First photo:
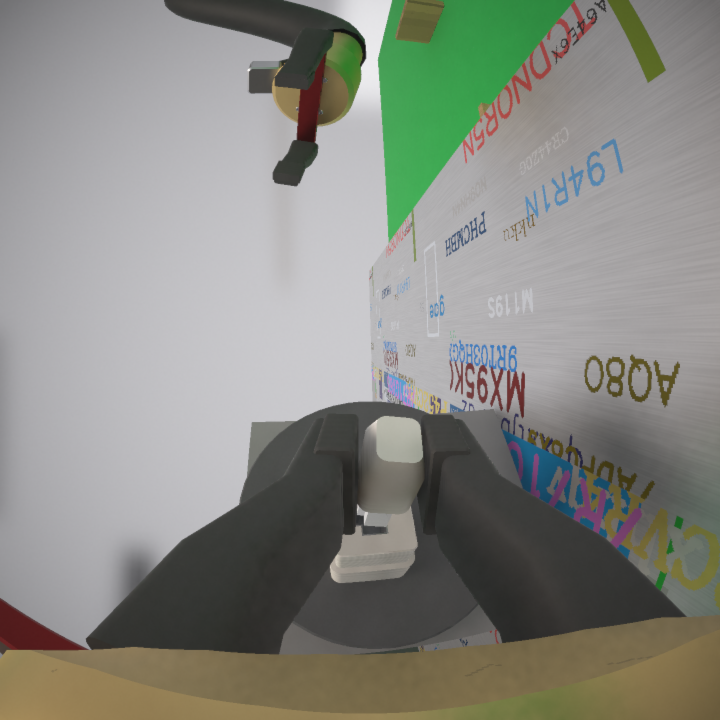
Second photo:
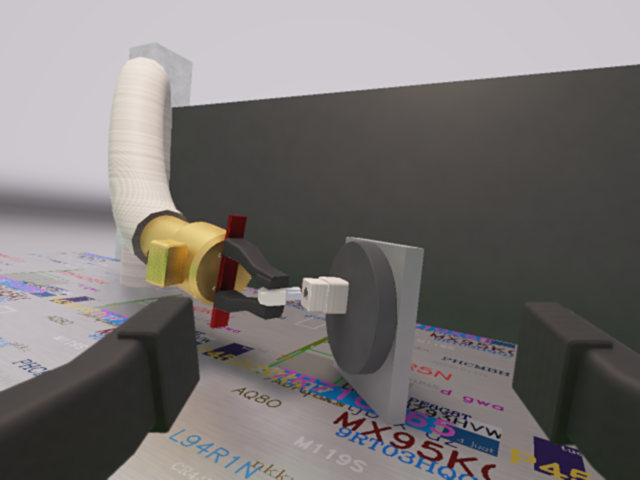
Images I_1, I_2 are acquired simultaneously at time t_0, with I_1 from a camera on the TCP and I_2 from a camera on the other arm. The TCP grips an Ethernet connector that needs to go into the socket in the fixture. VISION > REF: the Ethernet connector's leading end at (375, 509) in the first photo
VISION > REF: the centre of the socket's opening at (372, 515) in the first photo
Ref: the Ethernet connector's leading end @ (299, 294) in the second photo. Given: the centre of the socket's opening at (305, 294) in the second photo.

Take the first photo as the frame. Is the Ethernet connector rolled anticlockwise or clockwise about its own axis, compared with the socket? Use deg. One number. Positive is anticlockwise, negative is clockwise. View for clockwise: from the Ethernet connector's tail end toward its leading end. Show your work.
Across its leading end, its midline runs from (360, 508) to (389, 510)
Matched to the socket, that would run from (360, 509) to (389, 508)
So it's rolled about 8° clockwise
Final answer: -8
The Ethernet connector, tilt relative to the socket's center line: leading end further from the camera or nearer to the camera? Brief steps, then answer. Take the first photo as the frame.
If it were straight, the Ethernet connector would be seen about 22° from end-on
It's seen about 27° from end-on
Its tail end leans 27 - 22 = 5° further from the camera, so its leading end points nearer to the camera
Final answer: Nearer
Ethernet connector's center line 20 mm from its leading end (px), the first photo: (386, 476)
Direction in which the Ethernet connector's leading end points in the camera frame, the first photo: [-0.11, 0.75, 0.66]
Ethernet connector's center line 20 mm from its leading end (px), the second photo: (278, 295)
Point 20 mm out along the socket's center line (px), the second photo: (284, 293)
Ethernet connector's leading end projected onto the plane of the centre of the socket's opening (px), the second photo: (305, 294)
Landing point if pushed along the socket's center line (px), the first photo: (373, 515)
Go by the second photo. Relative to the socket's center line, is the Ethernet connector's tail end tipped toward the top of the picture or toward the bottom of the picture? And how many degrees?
5° down
